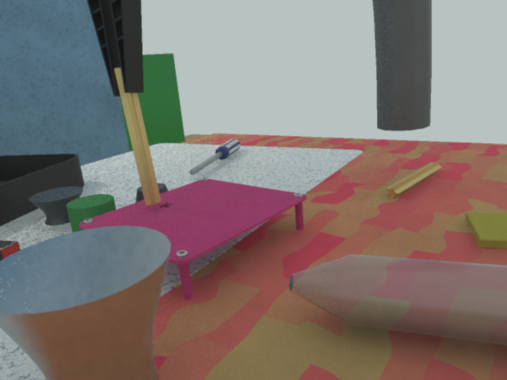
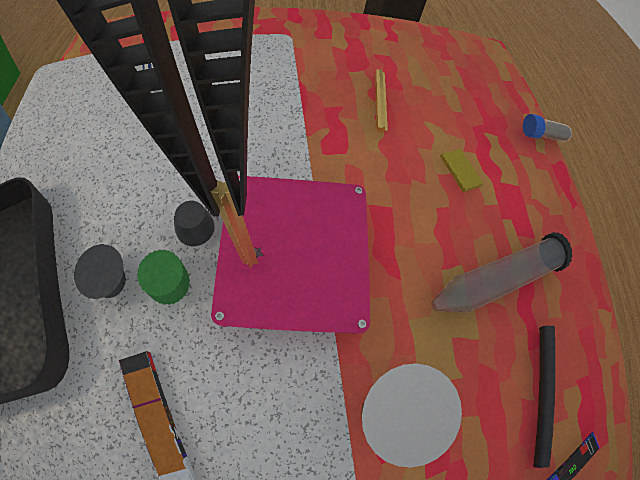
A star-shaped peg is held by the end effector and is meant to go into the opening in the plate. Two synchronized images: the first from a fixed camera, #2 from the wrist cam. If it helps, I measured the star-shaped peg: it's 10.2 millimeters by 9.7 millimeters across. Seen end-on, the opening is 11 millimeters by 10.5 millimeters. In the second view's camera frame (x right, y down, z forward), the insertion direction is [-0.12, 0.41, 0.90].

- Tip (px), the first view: (152, 203)
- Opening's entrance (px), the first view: (165, 205)
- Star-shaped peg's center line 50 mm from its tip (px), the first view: (135, 126)
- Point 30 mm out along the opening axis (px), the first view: (157, 160)
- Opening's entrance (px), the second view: (256, 252)
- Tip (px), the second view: (250, 261)
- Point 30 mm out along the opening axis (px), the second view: (253, 232)
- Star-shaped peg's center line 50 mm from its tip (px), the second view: (236, 225)
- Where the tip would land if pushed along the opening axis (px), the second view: (251, 262)
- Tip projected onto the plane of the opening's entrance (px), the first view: (153, 208)
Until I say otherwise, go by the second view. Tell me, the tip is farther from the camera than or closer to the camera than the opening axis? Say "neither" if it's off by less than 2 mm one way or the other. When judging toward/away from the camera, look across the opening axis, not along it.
Closer
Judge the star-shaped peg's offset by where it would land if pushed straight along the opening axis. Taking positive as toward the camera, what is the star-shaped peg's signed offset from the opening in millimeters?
+6.4 mm
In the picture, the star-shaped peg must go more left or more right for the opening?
More right
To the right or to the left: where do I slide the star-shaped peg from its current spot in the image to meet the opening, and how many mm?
To the right, 4.0 mm
